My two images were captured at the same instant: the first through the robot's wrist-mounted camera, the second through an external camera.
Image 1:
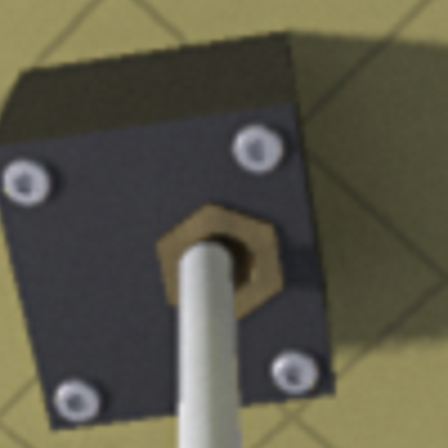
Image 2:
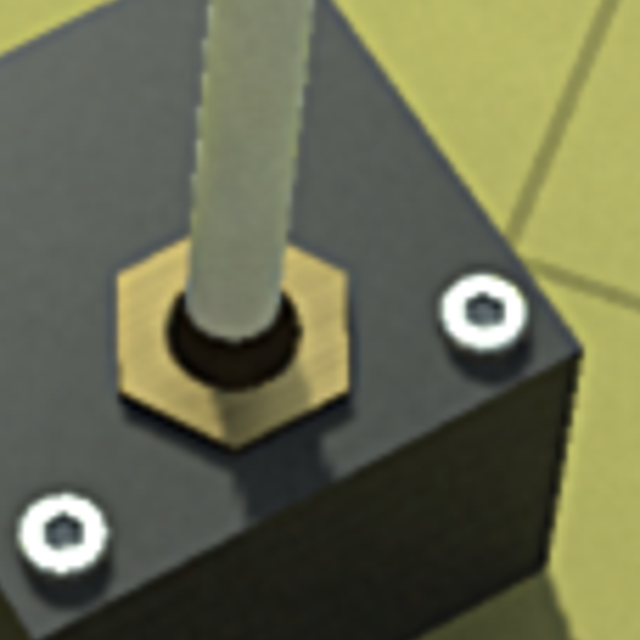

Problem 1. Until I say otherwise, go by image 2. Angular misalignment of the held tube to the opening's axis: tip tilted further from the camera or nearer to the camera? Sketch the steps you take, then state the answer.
If it were straight, the held tube would be seen about 30° from end-on
It's seen about 27° from end-on
Its back end leans 30 - 27 = 3° nearer to the camera, so its tip points further from the camera
Final answer: Further

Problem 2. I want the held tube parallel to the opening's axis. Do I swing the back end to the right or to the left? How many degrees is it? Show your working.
Tip at (232, 296)
30 mm back along its center line: (252, 96)
If it were straight, that would be at (245, 81)
The difference has a component of 8.0 px to the right
At about 14.42 px/mm, that's 8.0 / 14.42 = 0.6 mm
Its back end leans asin(0.6 / 30) = 1° that way, so its tip points to the left
Final answer: 1° left

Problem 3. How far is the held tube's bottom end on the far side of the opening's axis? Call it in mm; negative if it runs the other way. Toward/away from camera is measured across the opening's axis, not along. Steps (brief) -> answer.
Image 2: tip at (232, 296), opening at (232, 331)
Image 1: tip at (206, 265), opening at (220, 265)
Let g be the gap along the axis, d the offset away from image 2's camera, and s the offset to the right in image 2
s ≈ -0.2 mm
In image 2 it looks 2.6 mm out along the axis: 0.49 g + 0.87 d = 2.6
In image 1 it looks 0.2 mm out along the axis: 0.43 g - 0.33 d - 0.84 s = 0.2
Solving: g = 1.7 mm, d = 2.1 mm
Final answer: 2.1

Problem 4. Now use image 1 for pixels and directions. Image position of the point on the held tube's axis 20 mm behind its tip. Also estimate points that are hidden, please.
(208, 332)

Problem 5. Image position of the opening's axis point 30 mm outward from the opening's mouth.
(214, 369)

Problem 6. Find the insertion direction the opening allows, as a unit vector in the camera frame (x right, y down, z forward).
[0.03, -0.38, 0.92]

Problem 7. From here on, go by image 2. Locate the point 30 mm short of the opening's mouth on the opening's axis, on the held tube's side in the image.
(245, 118)

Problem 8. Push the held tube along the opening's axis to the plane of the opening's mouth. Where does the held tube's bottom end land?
(231, 306)

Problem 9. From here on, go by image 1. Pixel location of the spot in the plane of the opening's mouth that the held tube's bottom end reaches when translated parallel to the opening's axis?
(206, 260)

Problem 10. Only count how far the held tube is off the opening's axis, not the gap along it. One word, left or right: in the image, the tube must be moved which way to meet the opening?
right

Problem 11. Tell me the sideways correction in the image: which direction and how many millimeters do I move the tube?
Right, 2.0 mm
